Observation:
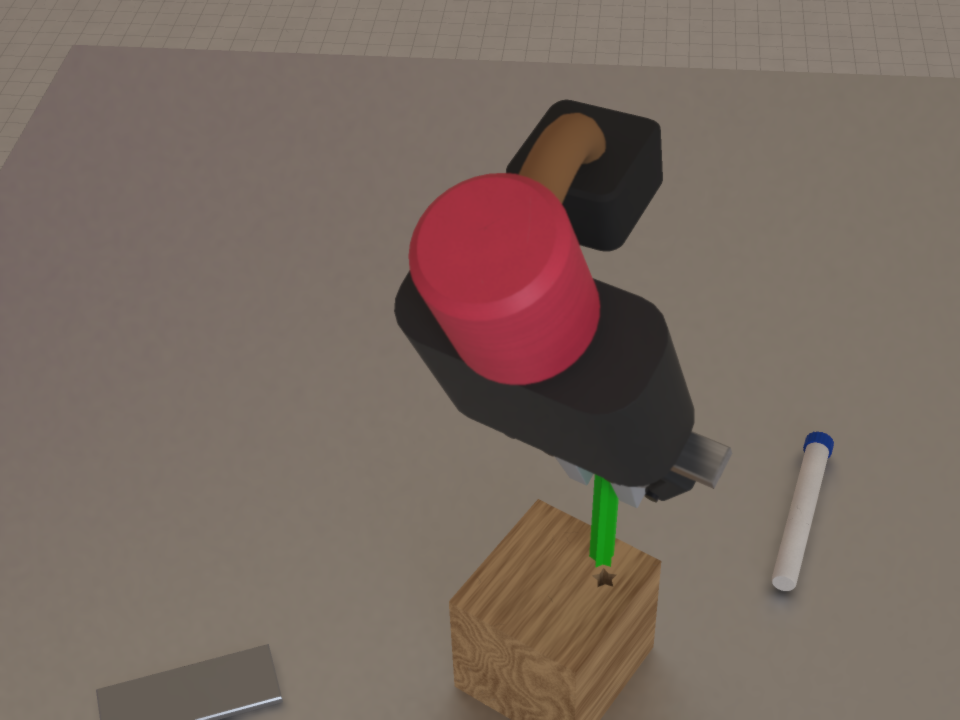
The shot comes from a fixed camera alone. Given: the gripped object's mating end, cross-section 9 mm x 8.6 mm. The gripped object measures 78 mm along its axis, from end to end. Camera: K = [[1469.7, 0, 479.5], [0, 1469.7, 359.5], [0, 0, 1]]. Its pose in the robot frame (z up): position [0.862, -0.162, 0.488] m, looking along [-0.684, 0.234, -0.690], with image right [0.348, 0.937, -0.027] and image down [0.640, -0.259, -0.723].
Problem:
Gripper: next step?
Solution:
Roll the gripped object 2.2 deg clockwise, as seen from its rear end. Shift the gripped object 1.3 mm right and 1.1 mm farther from the camera. Then slide it straight in.
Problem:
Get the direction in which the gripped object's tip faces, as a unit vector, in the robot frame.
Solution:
[-0.01, -0.01, -1.00]
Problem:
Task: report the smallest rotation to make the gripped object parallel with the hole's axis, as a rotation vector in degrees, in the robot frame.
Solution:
[1, -1, 0]
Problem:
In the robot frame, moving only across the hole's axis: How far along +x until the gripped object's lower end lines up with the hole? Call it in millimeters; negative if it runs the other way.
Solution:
-0.4
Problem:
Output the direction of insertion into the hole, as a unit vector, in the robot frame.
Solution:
[0.00, 0.00, -1.00]
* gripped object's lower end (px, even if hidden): (601, 559)
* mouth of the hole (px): (604, 578)
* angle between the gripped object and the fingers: 24.9 deg
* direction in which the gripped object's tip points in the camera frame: [0.01, 0.72, 0.70]
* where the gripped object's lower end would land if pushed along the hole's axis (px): (600, 580)
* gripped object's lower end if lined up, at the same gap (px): (605, 557)
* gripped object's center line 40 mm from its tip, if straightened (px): (605, 486)
